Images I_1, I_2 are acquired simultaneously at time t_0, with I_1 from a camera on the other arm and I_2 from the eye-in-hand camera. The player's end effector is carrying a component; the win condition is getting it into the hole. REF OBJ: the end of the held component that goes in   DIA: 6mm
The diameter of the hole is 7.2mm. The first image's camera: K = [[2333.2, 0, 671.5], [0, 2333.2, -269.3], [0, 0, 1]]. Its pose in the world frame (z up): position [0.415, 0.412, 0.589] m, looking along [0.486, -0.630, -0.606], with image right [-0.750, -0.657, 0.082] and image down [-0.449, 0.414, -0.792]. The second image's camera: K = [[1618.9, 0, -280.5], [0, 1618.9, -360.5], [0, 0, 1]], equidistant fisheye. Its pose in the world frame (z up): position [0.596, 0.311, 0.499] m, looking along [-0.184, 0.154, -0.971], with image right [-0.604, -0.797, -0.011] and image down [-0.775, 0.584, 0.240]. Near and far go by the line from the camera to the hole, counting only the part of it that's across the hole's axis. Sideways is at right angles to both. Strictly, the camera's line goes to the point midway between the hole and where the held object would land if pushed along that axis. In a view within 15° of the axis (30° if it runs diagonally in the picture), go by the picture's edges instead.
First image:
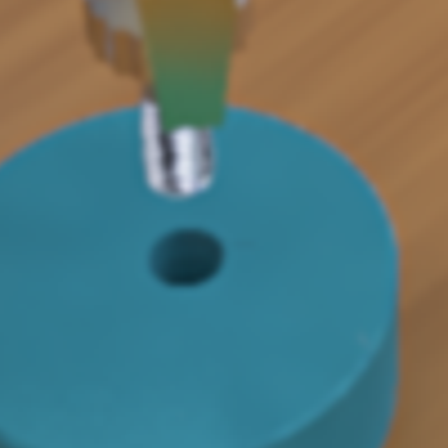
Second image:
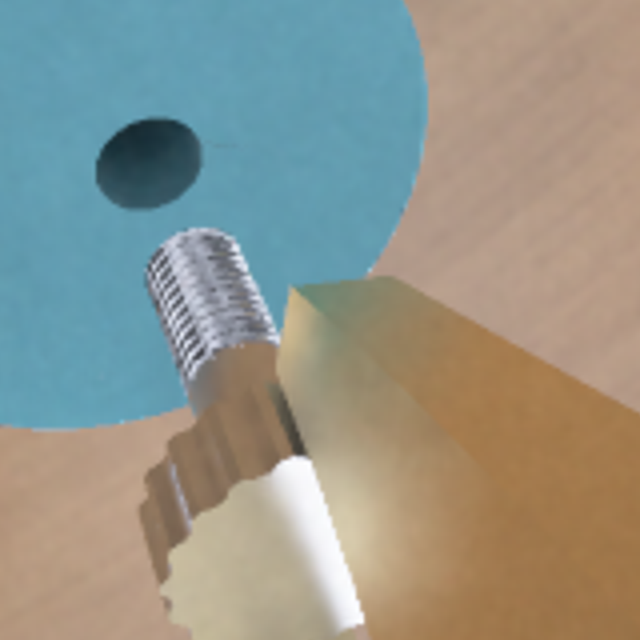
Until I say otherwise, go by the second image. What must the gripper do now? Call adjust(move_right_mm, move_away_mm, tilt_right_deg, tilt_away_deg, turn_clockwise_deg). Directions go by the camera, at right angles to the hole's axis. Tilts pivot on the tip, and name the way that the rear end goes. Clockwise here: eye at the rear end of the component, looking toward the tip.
adjust(0.0, 0.2, 0, 0, 0)
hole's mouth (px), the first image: (186, 257)
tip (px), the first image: (180, 172)
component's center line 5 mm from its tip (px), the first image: (177, 135)
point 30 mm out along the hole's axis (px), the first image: (171, 32)
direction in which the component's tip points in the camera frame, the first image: [-0.08, 0.79, 0.61]
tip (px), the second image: (192, 265)
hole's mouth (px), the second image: (149, 164)
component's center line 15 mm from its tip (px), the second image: (258, 429)
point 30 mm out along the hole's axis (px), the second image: (276, 474)
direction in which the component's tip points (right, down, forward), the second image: [0.01, -0.24, 0.97]
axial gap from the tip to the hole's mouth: 11.7 mm
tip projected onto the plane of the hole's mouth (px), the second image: (149, 162)
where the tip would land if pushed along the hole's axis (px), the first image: (186, 256)

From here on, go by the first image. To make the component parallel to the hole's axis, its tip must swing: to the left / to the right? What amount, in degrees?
0 degrees
